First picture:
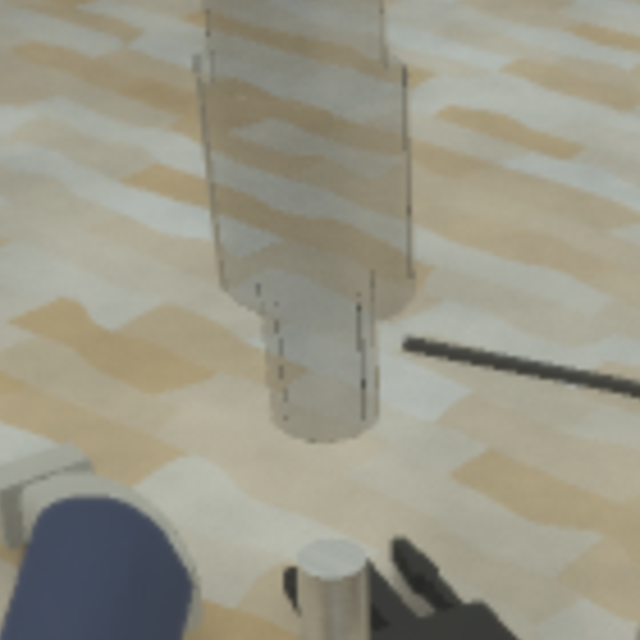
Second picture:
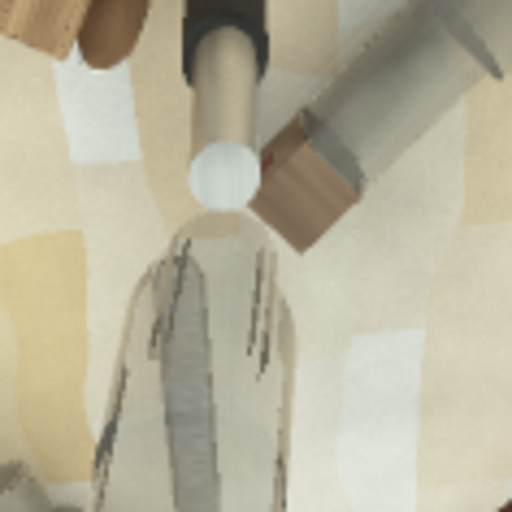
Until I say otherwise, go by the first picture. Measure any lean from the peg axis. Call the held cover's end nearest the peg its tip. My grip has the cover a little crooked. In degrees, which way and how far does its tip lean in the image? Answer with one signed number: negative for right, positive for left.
-3°

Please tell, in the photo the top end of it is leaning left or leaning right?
left

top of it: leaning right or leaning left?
left

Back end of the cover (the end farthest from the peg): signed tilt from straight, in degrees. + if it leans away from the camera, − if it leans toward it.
-3°

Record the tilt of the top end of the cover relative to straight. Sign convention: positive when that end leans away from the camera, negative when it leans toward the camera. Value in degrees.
-3°

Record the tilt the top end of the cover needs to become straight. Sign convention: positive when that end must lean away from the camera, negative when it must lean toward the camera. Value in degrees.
3°
